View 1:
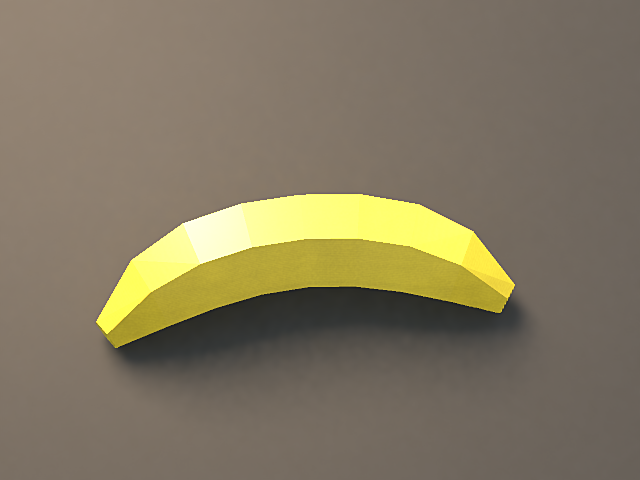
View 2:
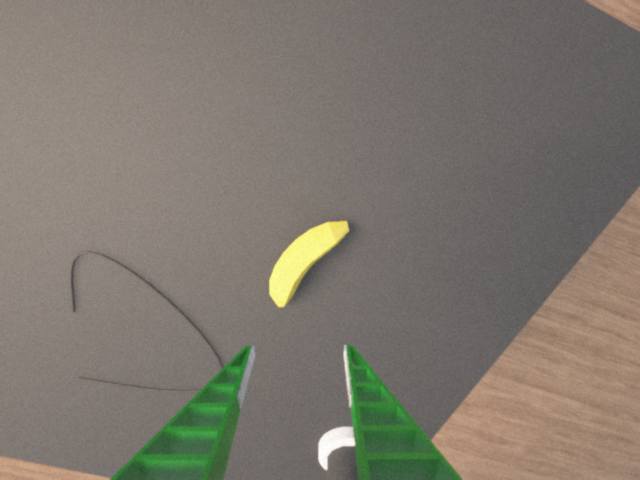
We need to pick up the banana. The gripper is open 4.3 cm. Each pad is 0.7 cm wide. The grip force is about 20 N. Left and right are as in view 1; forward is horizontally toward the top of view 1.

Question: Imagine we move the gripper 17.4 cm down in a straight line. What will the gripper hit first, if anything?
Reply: The banana
